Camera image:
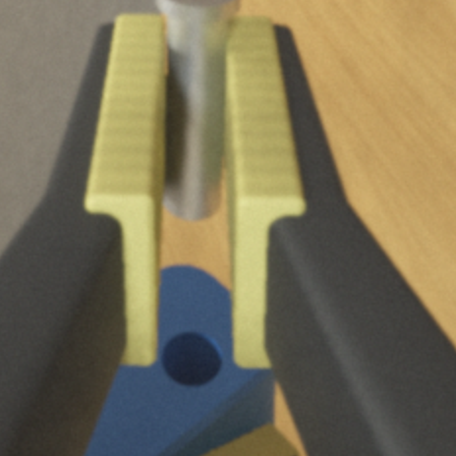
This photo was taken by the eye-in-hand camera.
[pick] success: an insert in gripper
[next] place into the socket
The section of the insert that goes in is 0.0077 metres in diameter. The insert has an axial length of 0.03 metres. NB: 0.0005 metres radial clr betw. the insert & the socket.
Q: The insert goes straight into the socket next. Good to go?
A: No. Swing the insert's rear end 2 degrees to the left, pivoting on its tip. Move the insert 2.7 mm away from the viewer. Then slide it straight in.
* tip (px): [192, 199]
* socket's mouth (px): [191, 358]
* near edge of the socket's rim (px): [192, 386]
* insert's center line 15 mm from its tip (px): [195, 95]
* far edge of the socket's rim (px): [191, 331]
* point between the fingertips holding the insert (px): [194, 81]
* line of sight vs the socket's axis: 43 degrees
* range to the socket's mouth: 13.6 cm
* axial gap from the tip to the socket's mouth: 28.0 mm
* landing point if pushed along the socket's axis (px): [193, 375]
